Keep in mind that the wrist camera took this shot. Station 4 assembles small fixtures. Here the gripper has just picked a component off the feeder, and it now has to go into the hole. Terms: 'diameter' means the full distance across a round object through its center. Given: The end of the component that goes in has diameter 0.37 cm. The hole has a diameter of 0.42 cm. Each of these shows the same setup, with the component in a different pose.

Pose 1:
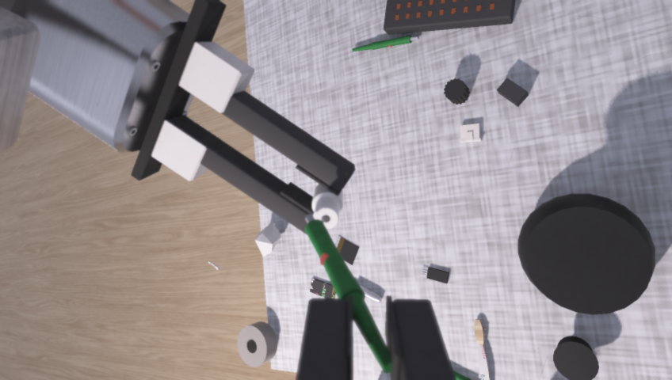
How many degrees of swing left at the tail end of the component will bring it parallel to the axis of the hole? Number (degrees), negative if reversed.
20

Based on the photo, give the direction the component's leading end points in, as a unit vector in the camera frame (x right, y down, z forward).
[-0.34, -0.42, 0.84]

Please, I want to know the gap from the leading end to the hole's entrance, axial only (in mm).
3 mm

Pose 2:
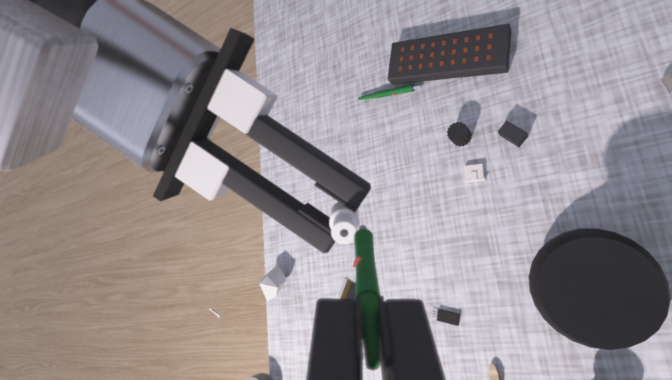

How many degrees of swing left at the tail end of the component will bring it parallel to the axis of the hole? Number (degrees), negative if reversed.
0

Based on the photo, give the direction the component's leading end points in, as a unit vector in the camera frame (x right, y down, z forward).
[0.02, -0.33, 0.94]

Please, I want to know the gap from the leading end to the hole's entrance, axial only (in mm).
0 mm
